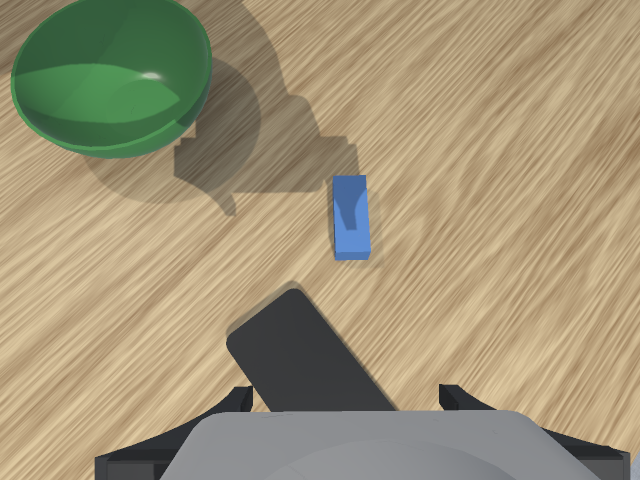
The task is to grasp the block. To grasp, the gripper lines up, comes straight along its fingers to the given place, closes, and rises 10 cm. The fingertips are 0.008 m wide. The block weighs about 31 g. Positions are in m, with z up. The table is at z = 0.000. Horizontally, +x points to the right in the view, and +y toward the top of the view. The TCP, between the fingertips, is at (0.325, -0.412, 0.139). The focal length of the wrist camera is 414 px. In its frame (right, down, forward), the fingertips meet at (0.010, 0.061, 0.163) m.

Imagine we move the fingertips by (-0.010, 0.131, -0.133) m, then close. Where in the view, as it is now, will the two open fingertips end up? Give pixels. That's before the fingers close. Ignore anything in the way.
(275, 217) and (366, 216)

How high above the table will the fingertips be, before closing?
0.005 m

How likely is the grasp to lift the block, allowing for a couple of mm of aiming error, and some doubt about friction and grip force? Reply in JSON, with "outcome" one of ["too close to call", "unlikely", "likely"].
{"outcome": "too close to call"}

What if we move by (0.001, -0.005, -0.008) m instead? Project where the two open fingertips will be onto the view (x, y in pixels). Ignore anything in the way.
(259, 406) and (438, 405)

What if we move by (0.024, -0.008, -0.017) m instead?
(314, 413) and (486, 412)

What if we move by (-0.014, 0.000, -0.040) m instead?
(238, 393) and (388, 392)

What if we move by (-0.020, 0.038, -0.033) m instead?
(227, 312) and (373, 311)
